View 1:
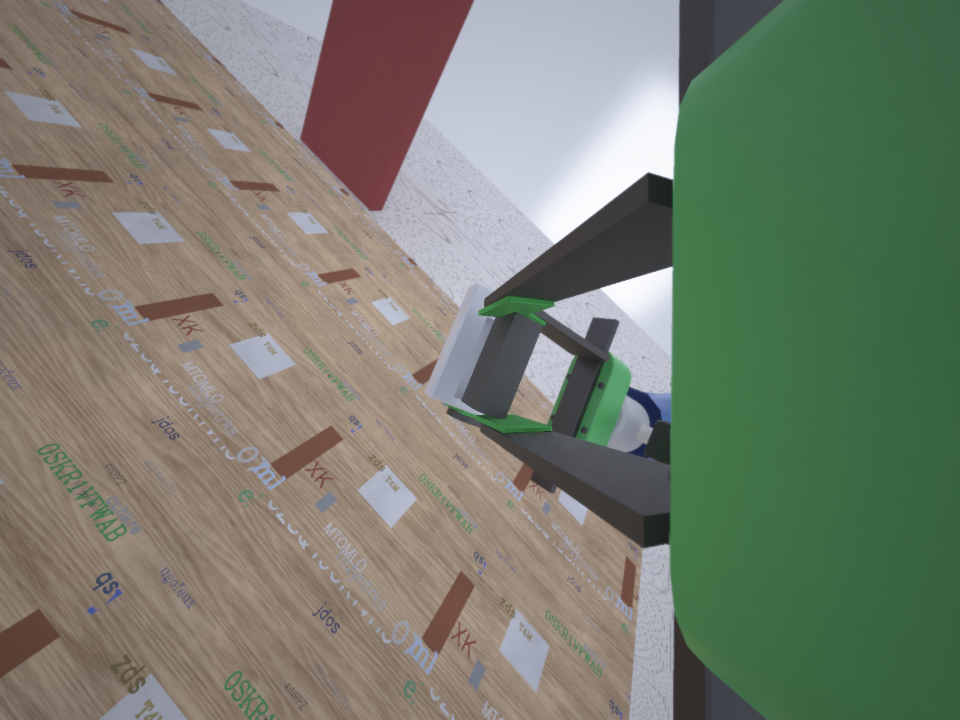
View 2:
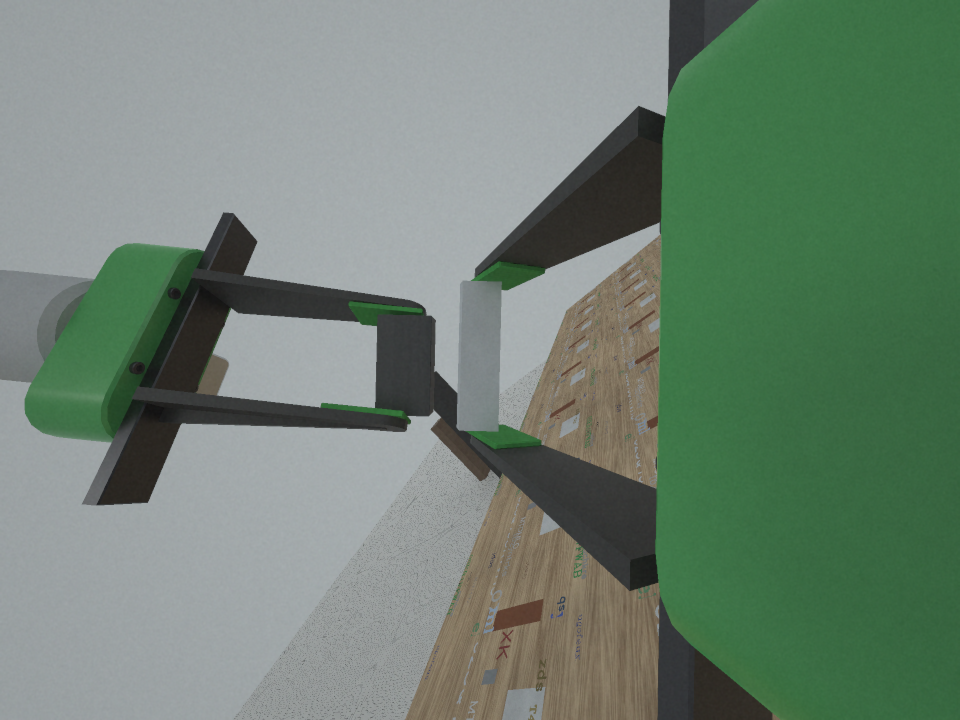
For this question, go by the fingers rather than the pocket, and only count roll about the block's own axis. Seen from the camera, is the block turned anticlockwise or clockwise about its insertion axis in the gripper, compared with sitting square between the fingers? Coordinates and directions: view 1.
Clockwise
